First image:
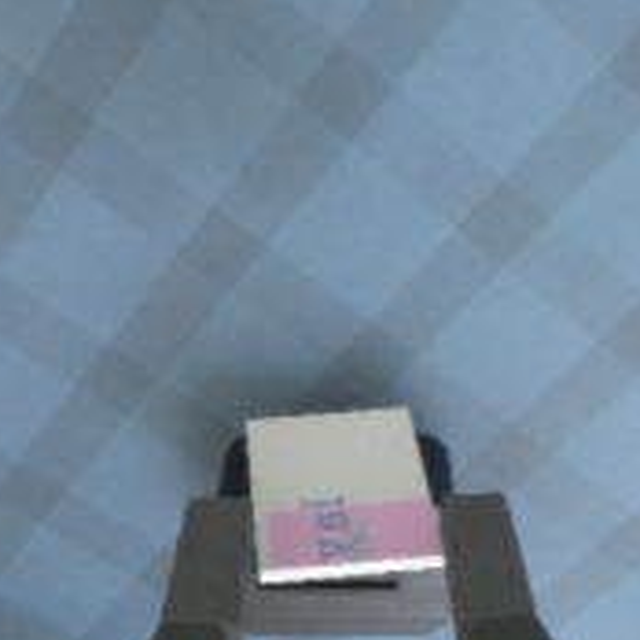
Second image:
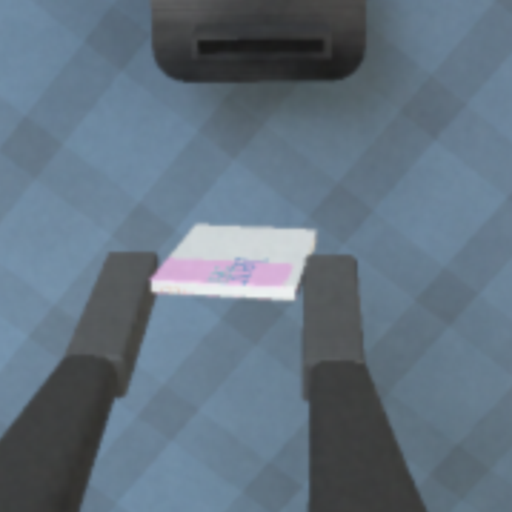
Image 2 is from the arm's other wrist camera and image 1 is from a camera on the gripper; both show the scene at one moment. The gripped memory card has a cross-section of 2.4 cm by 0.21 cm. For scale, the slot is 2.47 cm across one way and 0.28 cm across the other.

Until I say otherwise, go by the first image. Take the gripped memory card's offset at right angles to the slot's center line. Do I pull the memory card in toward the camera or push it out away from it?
Push it out away from the camera, 37 mm.
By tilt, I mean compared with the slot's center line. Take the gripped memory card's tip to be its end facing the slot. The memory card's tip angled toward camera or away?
toward
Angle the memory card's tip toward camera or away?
away
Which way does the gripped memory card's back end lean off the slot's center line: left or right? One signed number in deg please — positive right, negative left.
9
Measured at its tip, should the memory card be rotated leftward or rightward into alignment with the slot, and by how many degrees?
Rightward, 9°
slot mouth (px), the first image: [326, 585]
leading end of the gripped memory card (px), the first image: [327, 418]
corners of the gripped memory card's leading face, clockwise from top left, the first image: [246, 419], [406, 406], [406, 417], [247, 430]
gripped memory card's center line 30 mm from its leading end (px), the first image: [350, 558]
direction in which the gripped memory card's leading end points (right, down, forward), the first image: [-0.12, -0.67, 0.73]
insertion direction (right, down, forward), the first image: [0.03, -0.61, 0.79]
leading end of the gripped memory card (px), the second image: [255, 232]
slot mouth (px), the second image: [261, 46]
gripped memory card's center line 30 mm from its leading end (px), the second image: [224, 285]
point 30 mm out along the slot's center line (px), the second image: [257, 78]
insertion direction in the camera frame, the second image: [0.00, -0.18, 0.98]
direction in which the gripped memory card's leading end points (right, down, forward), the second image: [0.14, -0.09, 0.99]
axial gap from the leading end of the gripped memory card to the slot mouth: 4 mm
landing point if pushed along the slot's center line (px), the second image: [256, 225]
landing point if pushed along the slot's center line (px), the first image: [328, 405]
